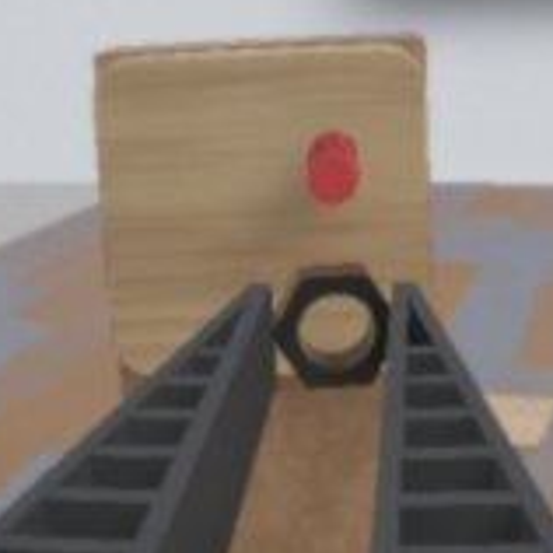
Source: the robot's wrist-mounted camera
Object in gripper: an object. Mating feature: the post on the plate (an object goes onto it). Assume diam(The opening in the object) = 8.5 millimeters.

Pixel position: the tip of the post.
(332, 179)
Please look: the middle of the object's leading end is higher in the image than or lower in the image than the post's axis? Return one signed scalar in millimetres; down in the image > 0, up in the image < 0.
+10
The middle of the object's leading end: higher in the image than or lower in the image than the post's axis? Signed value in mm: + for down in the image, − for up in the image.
+10
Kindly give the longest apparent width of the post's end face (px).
53 px
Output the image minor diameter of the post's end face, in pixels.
51 px
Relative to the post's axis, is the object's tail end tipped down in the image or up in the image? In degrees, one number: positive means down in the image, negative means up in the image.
-3
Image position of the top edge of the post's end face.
(332, 152)
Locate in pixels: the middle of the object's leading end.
(332, 317)
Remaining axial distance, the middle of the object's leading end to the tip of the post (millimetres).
Unclear from nearly end-on: roughly 30 to 48 mm. A side view would settle it.
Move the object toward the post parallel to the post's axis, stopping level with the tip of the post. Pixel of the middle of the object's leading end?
(333, 243)
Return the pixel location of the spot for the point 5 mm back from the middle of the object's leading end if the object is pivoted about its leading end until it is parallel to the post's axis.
(332, 331)
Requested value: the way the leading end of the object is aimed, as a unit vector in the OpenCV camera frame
[-0.04, -0.16, 0.99]
